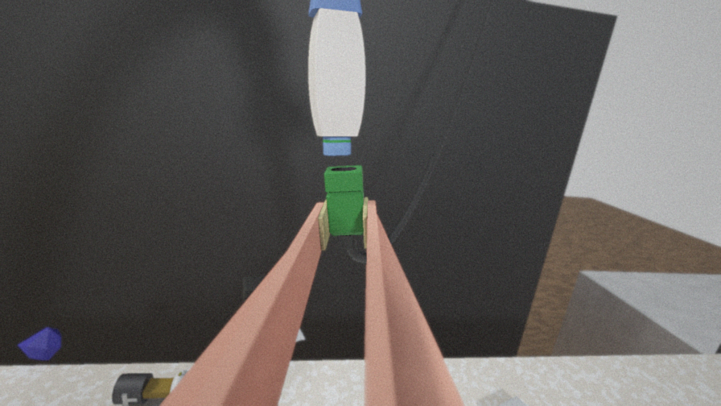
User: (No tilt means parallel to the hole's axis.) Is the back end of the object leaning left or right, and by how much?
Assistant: Right, 3°
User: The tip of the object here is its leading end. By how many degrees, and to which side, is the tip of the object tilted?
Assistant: 3° to the left
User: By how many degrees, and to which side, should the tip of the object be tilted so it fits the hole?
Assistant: 3° to the right
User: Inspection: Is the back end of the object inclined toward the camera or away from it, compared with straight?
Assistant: The back end is inclined 6° away from the camera.
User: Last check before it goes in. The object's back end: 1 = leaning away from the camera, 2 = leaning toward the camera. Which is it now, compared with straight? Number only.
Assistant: 1
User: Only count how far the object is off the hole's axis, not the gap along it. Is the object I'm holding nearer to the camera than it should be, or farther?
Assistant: It's nearer than it should be.
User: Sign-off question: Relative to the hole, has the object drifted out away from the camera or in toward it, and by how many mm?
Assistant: In toward the camera, 12.5 mm
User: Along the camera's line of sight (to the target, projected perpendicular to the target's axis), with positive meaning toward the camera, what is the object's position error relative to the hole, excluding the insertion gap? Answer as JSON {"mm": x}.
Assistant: {"mm": 12.5}
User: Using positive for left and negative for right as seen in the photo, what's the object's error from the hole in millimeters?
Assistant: +1.8 mm
